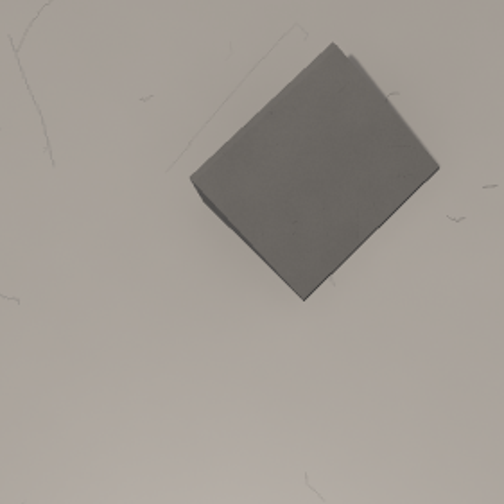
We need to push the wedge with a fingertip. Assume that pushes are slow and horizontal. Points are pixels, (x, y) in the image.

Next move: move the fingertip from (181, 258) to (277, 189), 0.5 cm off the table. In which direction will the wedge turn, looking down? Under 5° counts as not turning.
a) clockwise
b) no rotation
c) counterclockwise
b
